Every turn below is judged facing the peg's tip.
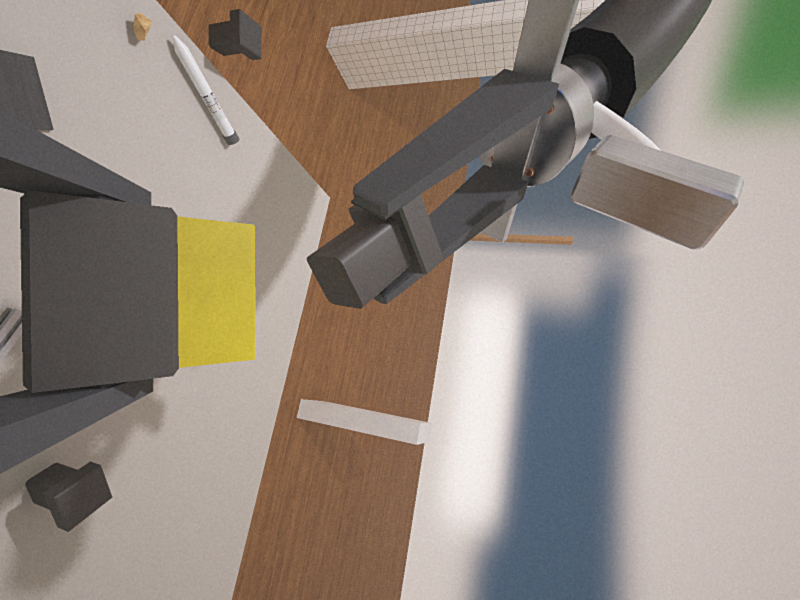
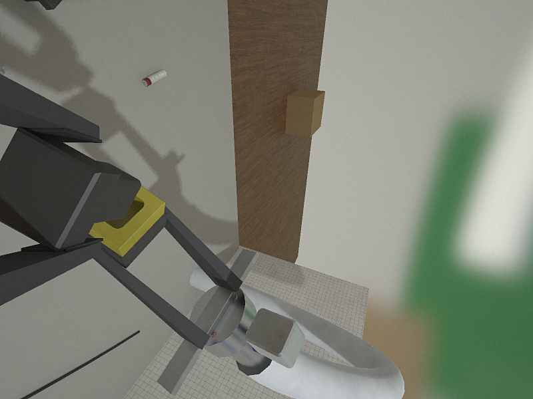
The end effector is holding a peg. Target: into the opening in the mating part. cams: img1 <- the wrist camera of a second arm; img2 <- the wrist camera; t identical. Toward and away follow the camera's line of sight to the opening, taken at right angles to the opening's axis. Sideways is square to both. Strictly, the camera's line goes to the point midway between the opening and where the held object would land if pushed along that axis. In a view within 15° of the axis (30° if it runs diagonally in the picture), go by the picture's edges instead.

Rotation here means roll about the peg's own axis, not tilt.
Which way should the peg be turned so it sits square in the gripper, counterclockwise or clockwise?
clockwise
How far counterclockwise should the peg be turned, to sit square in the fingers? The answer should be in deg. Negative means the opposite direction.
-29
